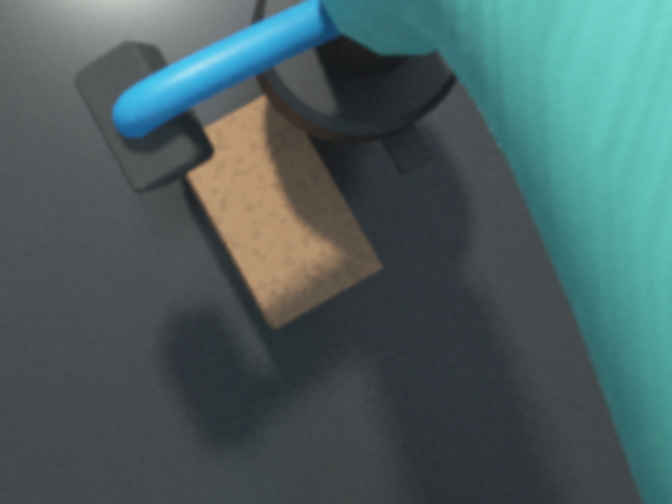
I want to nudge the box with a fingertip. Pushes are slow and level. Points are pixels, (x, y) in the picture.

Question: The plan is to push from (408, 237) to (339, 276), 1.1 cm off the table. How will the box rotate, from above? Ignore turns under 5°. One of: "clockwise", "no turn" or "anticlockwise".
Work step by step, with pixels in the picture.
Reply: In the picture, it goes mostly left.
The center of mass is at (272, 209).
The push's line passes below the center of mass.
Pushing left, below the center of mass, turns it clockwise.
Answer: clockwise
